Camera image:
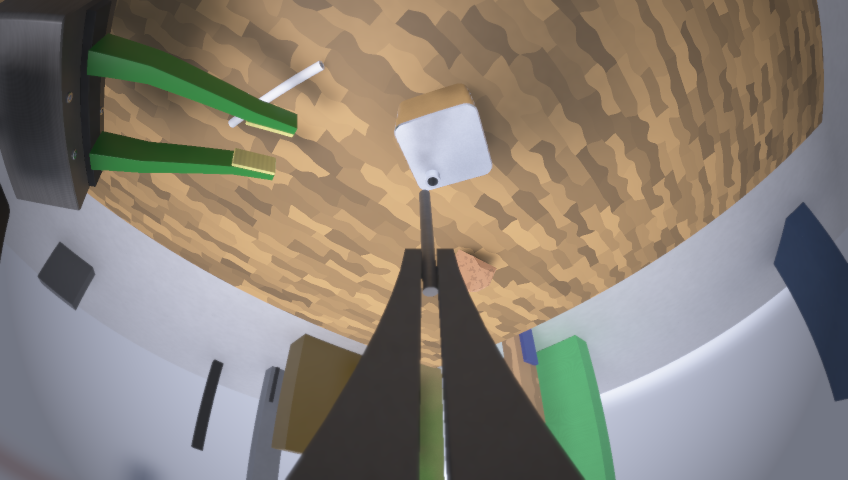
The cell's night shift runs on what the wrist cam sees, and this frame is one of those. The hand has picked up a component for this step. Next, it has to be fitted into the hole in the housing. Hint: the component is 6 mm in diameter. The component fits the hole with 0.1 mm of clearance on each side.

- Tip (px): x=424, y=194
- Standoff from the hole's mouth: 11 mm
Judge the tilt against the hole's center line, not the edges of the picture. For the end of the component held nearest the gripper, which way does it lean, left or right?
right
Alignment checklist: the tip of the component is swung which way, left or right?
left
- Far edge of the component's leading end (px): x=424, y=198
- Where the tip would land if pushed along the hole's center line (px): x=424, y=182
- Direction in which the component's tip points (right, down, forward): [-0.03, -0.68, 0.73]
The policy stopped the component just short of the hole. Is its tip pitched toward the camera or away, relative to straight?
Its tip is pitched away from the camera.
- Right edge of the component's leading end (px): x=430, y=194
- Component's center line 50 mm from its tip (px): x=428, y=262
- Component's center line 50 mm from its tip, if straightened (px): x=425, y=266
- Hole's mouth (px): x=432, y=181
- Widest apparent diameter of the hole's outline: 11 px
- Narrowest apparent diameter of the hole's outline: 9 px
